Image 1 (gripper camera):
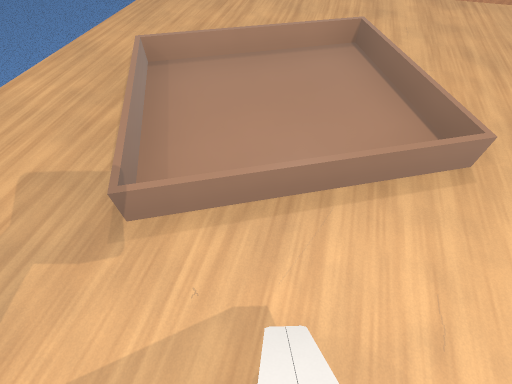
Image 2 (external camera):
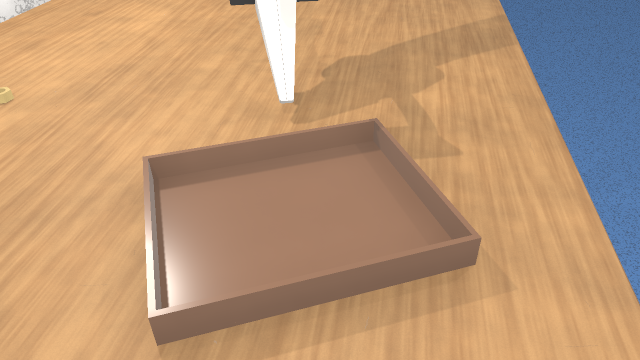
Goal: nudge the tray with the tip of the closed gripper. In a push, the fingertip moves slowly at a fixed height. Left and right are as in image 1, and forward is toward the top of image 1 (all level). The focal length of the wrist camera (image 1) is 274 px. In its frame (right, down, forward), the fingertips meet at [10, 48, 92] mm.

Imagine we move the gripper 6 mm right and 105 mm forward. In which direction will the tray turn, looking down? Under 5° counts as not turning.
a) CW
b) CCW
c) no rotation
c

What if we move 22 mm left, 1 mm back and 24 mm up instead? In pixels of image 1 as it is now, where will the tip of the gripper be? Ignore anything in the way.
[209, 319]

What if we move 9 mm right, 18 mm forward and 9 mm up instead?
[308, 269]
